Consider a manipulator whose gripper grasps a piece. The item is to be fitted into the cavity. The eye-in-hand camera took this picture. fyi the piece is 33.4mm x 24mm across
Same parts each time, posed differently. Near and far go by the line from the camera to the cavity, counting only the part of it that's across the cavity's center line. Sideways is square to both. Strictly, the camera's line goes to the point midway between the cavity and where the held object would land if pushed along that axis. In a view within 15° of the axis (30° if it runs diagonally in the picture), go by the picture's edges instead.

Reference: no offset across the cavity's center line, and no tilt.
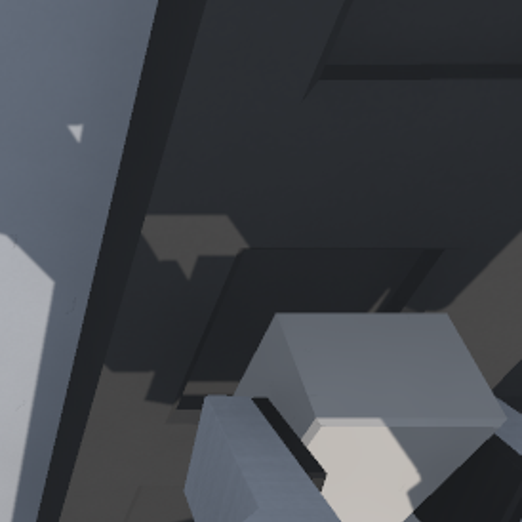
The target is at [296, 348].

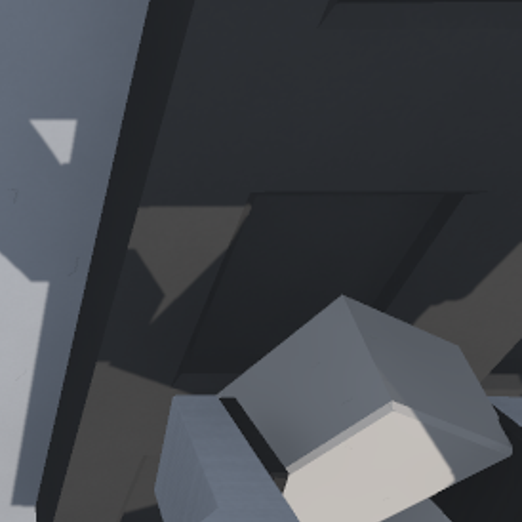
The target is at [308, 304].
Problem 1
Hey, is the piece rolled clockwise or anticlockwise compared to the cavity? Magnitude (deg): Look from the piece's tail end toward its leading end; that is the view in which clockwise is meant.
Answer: Clockwise, 25.5 degrees
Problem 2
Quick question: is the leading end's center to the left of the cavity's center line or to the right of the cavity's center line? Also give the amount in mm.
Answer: Left, 4.4 mm
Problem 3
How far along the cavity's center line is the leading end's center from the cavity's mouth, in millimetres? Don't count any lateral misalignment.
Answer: 10.3 mm

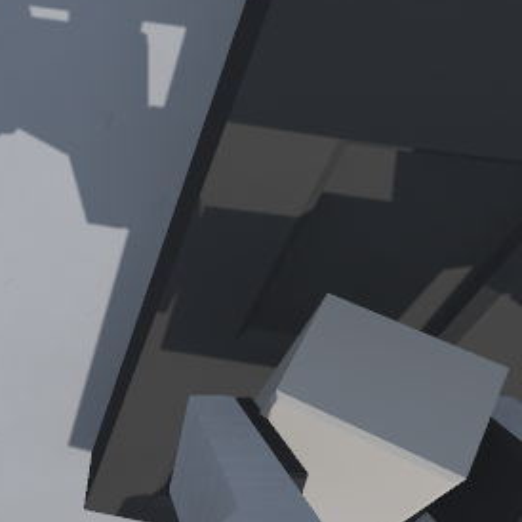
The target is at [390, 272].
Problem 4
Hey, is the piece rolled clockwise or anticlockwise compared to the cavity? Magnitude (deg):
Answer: 0.0 degrees
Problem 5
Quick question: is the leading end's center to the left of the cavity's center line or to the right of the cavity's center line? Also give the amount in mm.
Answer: Left, 5.6 mm
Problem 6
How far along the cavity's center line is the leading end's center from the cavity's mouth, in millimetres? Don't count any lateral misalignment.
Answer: 14.8 mm

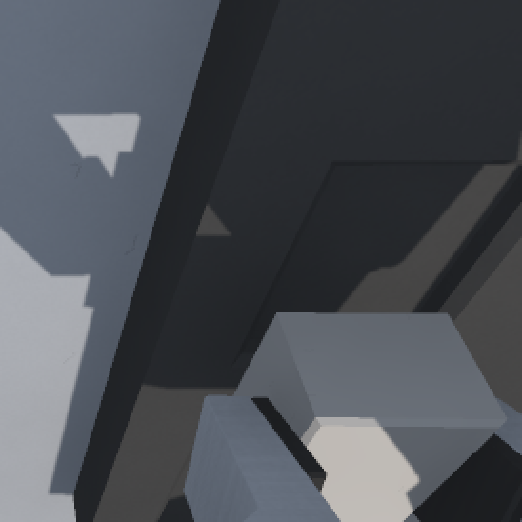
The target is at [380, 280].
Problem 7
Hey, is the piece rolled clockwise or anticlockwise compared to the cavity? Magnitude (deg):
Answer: 0.0 degrees
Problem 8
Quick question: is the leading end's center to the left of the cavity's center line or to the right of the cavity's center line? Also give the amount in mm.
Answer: Left, 14.5 mm
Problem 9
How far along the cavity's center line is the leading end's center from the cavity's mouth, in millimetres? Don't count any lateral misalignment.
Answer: 12.0 mm

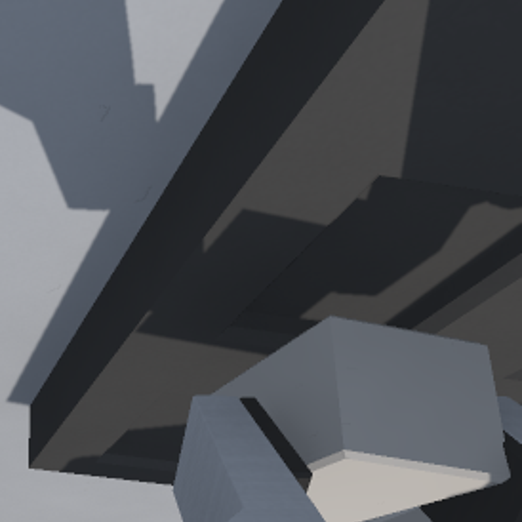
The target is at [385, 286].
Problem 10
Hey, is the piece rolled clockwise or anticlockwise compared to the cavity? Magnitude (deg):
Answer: Clockwise, 4.1 degrees
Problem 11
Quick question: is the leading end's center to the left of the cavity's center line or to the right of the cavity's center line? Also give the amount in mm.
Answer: Left, 9.9 mm
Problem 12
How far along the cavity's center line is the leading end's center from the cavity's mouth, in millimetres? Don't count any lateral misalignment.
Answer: 12.0 mm

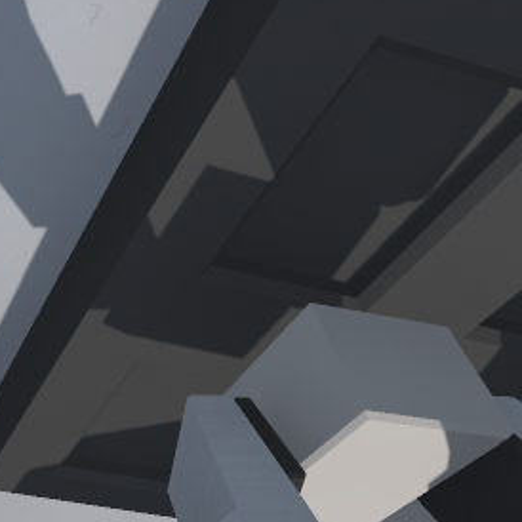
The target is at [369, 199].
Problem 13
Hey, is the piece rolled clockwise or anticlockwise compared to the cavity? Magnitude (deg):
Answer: Clockwise, 0.4 degrees
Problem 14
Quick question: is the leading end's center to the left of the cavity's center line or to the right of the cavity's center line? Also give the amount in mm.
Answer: Left, 18.7 mm
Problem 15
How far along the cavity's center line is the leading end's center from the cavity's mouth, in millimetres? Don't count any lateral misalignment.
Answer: 19.7 mm
